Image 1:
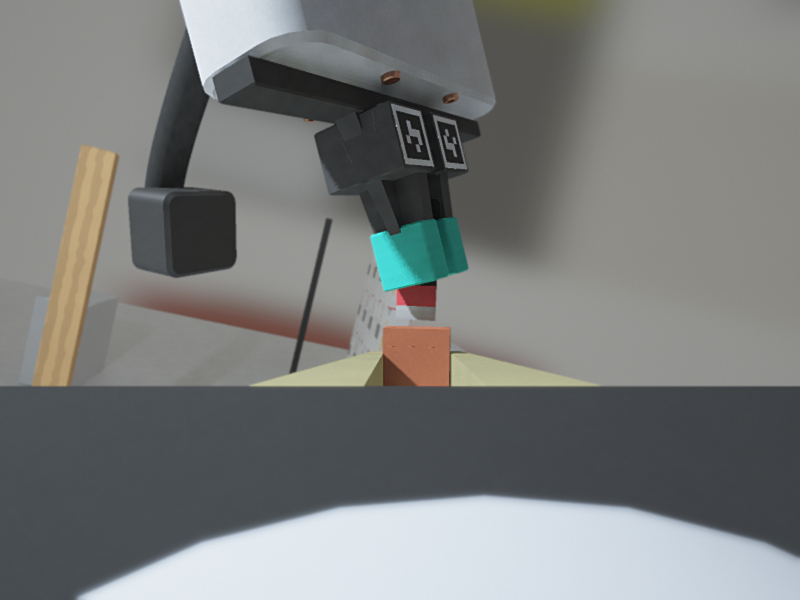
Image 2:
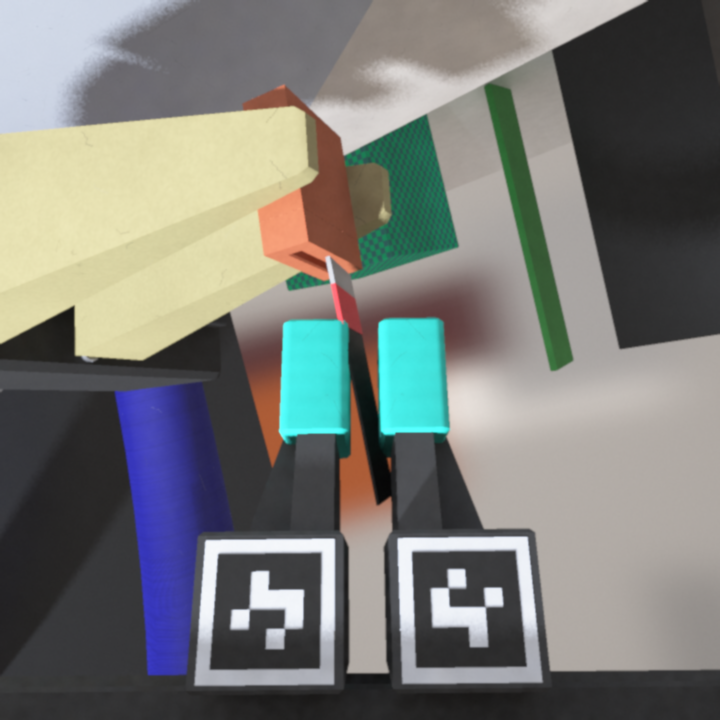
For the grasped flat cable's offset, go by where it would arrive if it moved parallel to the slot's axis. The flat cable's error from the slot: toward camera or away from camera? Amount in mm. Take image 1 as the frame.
Away from camera, 4 mm.
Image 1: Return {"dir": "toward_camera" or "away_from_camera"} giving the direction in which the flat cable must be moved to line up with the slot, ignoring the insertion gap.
{"dir": "toward_camera"}
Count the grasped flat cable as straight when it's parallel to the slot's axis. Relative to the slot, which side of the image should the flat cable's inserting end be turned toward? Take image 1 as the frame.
Right
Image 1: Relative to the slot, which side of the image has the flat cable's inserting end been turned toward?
Left
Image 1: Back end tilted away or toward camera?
away
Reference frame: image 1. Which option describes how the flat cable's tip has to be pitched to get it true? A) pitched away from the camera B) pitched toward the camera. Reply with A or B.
A
